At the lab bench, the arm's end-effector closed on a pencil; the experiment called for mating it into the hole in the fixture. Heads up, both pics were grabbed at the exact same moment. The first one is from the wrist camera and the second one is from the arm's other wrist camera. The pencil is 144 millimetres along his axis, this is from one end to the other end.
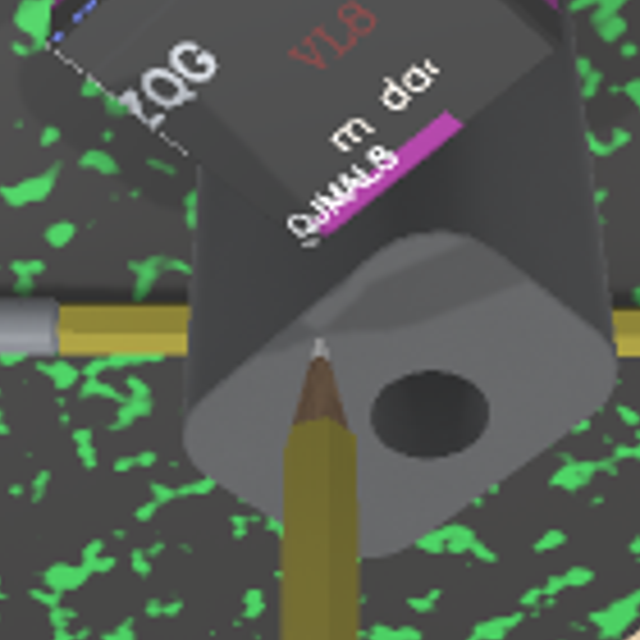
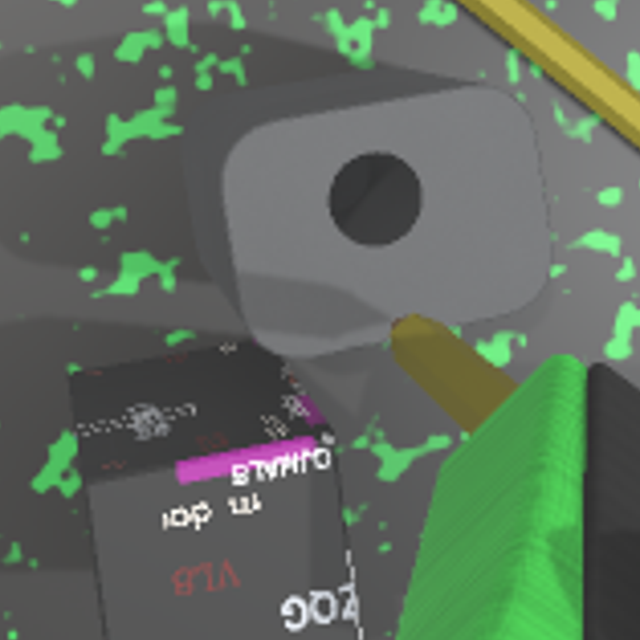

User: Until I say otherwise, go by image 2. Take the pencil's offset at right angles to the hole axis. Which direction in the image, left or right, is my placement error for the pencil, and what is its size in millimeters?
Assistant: Right, 2.2 mm
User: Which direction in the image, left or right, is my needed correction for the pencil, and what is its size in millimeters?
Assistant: Left, 2.2 mm
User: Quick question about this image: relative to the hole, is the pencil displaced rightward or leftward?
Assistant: It's displaced rightward.
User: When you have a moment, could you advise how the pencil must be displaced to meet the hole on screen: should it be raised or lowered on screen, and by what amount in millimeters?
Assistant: Raised, 16.3 mm
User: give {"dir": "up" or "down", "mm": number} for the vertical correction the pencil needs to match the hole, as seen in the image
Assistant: {"dir": "up", "mm": 16.3}
